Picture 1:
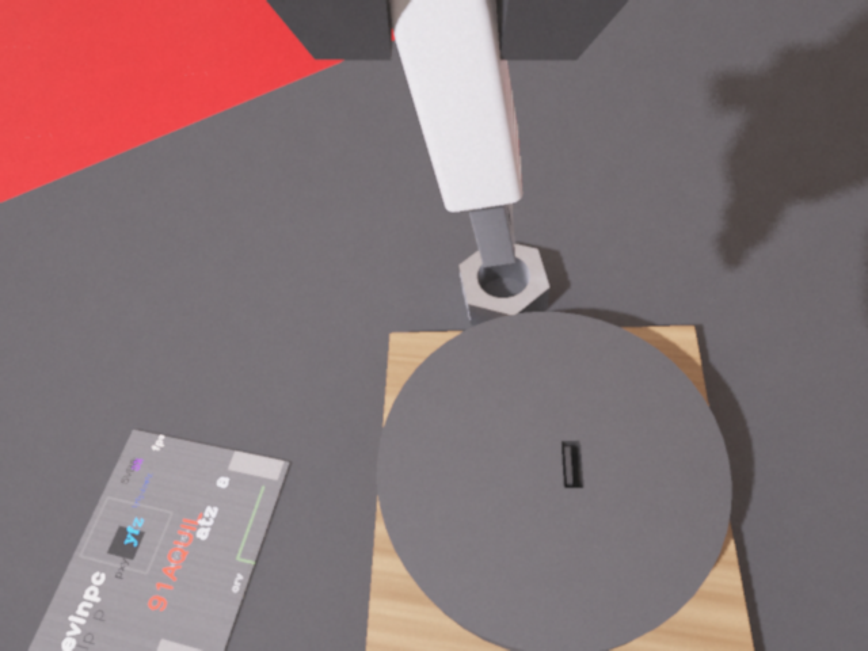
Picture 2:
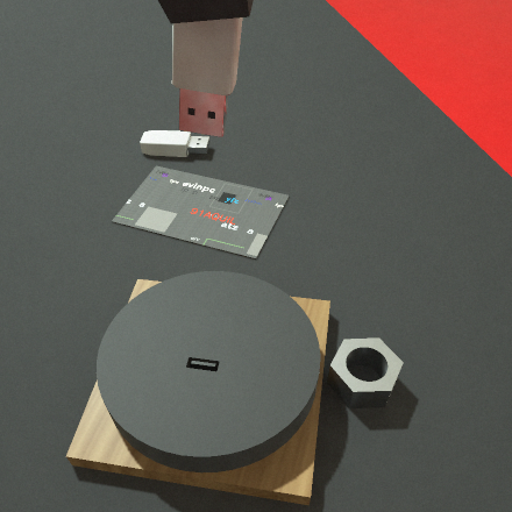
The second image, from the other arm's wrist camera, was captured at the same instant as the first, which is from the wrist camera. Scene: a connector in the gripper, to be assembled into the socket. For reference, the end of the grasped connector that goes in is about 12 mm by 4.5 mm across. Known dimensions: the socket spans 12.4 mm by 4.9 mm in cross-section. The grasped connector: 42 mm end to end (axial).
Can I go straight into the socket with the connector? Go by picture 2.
No. Swing the connector's back end 9° left and 5° closer to the camera, pivoting on its tip. Shift the connector 9.1 mm left and 14.1 mm closer to the camera. Then push it straight in.
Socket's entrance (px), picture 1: (572, 463)
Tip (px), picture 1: (498, 234)
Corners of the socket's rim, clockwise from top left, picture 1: (560, 440), (580, 440), (584, 488), (564, 488)
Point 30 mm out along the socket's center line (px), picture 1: (582, 420)
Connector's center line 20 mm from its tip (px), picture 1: (471, 115)
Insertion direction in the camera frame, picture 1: [0.11, 0.49, 0.86]
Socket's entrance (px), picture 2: (202, 364)
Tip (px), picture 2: (202, 130)
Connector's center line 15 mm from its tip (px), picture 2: (205, 72)
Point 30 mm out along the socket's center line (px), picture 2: (195, 315)
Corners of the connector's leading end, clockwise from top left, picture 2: (182, 123), (225, 130), (222, 138), (178, 130)
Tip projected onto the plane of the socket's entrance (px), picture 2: (221, 332)
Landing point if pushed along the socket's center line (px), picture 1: (507, 448)
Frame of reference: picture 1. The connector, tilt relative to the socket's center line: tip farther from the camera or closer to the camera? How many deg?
6° closer
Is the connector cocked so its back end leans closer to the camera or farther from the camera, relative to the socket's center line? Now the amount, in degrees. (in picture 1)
6° farther
